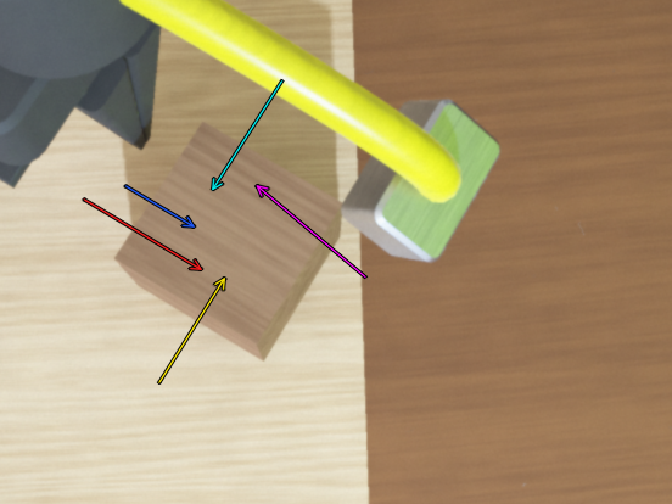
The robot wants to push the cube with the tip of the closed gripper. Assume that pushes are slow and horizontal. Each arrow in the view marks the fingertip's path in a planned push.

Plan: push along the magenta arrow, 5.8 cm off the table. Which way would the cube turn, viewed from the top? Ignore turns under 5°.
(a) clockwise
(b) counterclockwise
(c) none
b
